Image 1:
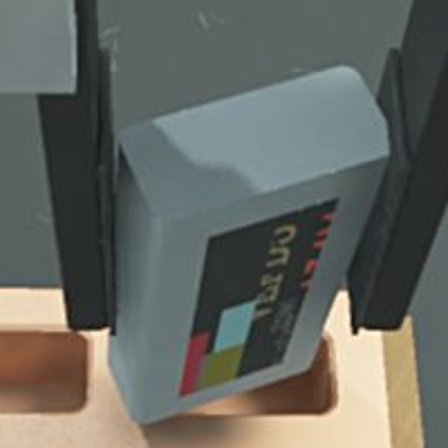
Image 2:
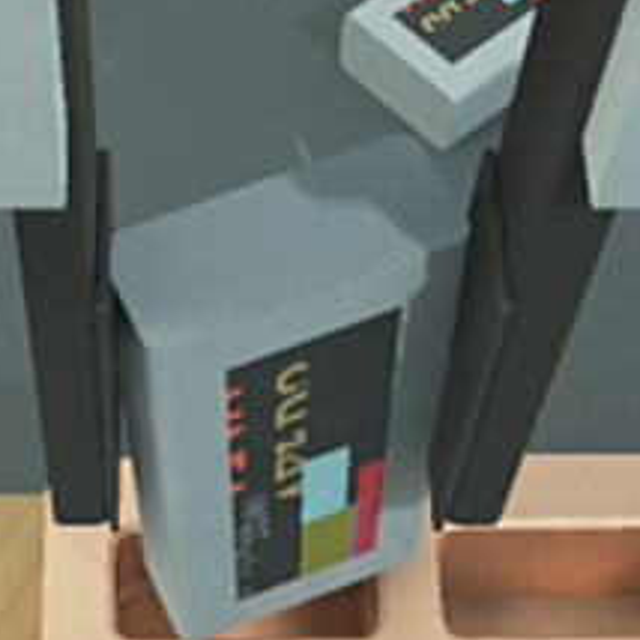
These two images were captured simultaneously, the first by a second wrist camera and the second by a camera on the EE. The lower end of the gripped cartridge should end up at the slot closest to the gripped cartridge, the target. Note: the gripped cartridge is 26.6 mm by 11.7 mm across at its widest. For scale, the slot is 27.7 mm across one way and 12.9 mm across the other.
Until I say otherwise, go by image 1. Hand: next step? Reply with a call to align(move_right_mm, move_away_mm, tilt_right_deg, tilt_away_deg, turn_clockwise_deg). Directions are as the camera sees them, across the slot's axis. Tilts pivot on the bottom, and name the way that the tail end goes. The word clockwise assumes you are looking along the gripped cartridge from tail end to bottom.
align(3.4, 1.4, -3, 1, 22)
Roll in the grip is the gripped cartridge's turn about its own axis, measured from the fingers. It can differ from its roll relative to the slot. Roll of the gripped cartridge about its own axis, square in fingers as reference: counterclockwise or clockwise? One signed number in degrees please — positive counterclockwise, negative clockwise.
22
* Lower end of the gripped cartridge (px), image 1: [209, 361]
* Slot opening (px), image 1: [232, 370]
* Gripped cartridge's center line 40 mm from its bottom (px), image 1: [249, 182]
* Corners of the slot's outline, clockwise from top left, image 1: [133, 329], [329, 330], [334, 412], [133, 410]
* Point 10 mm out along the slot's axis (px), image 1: [238, 333]
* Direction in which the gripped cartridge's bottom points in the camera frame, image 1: [-0.06, 0.38, 0.92]
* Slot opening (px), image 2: [246, 580]
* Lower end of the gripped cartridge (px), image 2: [282, 554]
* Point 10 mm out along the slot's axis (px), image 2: [248, 532]
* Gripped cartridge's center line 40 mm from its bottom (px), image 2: [283, 298]
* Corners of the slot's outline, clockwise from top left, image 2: [114, 528], [375, 525], [382, 635], [112, 637]
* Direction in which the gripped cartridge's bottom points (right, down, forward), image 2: [0.06, 0.41, 0.91]
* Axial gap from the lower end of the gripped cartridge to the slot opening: 4 mm
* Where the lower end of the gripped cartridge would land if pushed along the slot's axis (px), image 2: [280, 573]
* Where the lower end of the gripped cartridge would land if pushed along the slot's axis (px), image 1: [207, 375]
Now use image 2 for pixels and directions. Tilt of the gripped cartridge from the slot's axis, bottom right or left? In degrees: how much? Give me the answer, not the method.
Right, 3°
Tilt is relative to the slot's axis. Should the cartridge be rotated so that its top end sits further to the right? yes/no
yes
